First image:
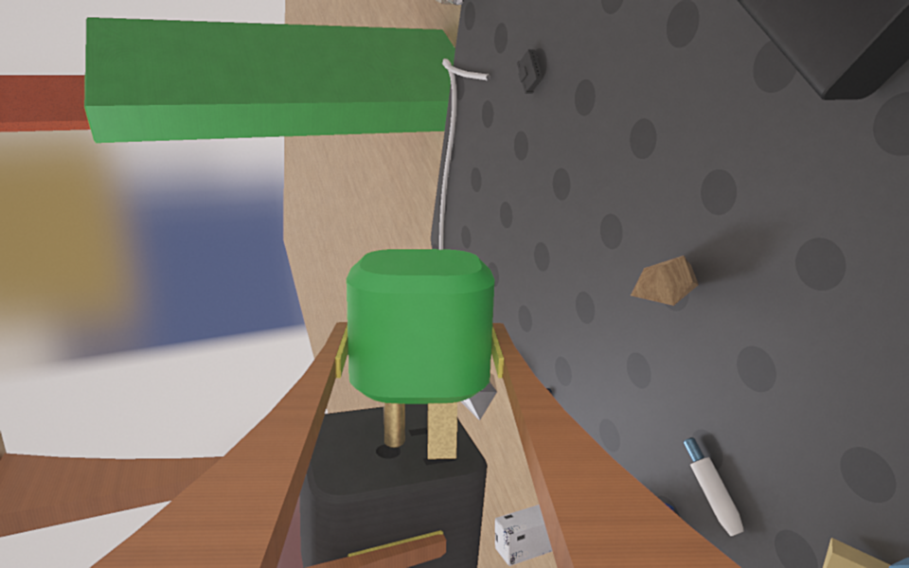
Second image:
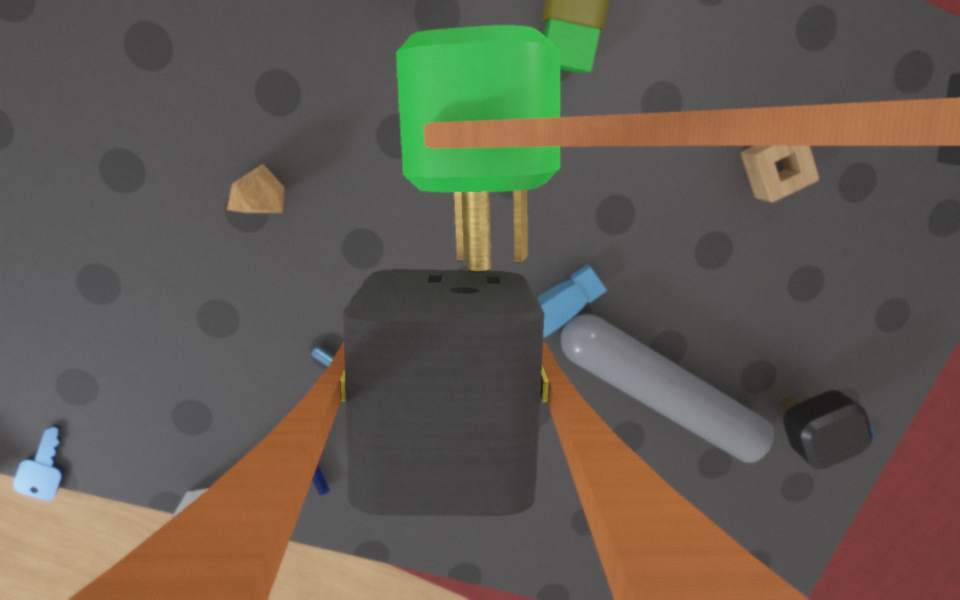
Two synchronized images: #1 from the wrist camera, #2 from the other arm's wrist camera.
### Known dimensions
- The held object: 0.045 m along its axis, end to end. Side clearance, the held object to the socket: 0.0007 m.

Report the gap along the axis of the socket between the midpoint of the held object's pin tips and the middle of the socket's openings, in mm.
4.2 mm
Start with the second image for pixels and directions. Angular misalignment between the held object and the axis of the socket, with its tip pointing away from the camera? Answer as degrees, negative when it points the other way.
1
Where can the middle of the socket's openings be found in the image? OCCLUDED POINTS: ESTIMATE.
[464, 284]
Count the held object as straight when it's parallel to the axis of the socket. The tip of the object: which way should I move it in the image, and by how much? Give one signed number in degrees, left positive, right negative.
3°
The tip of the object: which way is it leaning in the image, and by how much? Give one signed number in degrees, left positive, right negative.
-3°
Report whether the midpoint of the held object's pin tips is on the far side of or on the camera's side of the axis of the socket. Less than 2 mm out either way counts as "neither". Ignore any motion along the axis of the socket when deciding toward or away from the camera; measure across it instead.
neither
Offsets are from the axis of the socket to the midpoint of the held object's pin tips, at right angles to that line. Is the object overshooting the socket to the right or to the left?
right
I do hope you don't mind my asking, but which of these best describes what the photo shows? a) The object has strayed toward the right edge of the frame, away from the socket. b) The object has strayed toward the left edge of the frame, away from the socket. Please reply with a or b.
a
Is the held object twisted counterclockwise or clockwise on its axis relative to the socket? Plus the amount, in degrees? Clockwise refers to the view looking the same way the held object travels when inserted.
Clockwise, 17°
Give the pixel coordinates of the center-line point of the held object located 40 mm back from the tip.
[481, 62]
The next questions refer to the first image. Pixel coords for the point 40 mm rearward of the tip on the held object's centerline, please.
[420, 281]
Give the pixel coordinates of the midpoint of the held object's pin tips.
[419, 443]
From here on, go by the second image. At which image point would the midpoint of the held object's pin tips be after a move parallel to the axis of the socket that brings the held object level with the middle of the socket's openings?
[486, 284]
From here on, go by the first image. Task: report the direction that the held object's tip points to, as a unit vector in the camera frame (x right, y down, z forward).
[-0.02, 0.96, 0.28]
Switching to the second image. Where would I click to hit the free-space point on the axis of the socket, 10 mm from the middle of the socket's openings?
[465, 236]
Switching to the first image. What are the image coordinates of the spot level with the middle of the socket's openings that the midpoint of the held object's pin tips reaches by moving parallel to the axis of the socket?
[418, 458]
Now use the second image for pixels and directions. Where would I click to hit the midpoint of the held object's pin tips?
[486, 264]
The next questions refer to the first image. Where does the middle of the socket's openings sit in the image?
[411, 447]
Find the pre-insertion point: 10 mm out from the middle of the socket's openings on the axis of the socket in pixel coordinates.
[413, 412]
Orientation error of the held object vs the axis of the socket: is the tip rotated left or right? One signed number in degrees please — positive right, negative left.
2
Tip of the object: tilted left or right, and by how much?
Right by 2°
